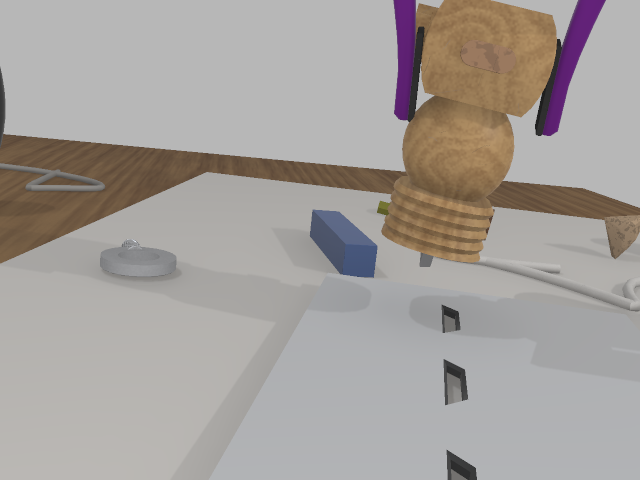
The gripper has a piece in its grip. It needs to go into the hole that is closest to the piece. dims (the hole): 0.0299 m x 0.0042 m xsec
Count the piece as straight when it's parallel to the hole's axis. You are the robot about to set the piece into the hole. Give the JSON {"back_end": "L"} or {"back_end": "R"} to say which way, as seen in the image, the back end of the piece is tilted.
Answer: {"back_end": "R"}

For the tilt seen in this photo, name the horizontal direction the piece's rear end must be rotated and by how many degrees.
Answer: Left, 8°

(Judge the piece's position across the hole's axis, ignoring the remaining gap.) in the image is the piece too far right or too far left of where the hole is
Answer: too far left
